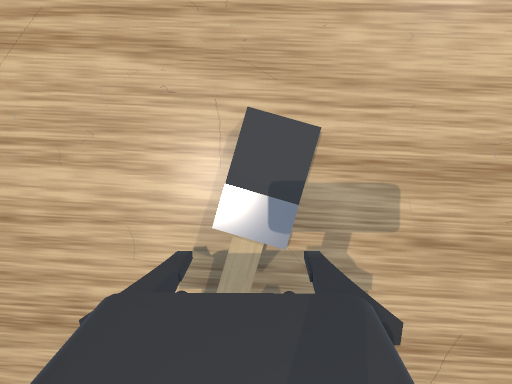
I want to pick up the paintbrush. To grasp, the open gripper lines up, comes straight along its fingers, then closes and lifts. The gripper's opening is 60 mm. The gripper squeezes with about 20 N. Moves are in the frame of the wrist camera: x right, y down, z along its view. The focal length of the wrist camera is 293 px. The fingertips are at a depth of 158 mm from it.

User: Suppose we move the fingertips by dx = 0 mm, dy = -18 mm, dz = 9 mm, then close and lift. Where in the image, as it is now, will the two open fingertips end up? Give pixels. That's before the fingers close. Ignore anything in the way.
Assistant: (196, 219) and (301, 218)

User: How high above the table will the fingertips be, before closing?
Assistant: 10 mm

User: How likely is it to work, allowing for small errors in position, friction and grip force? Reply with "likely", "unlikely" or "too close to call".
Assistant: too close to call
